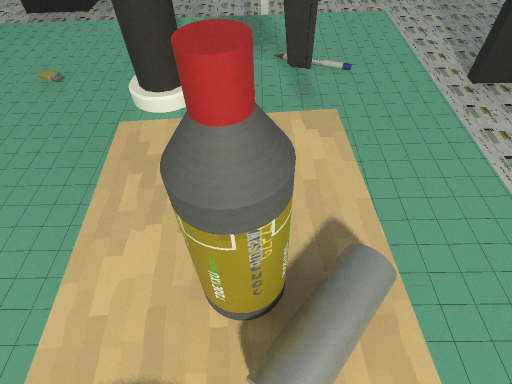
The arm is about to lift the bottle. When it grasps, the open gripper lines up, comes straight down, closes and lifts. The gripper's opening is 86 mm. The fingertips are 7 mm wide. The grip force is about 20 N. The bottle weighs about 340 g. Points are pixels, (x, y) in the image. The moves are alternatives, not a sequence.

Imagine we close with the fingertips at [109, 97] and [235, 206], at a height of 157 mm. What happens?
The fingers miss it, and close on air.

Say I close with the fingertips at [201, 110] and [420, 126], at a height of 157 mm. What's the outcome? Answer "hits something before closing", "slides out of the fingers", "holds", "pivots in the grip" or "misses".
hits something before closing

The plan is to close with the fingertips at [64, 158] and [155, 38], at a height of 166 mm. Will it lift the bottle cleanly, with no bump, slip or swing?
No
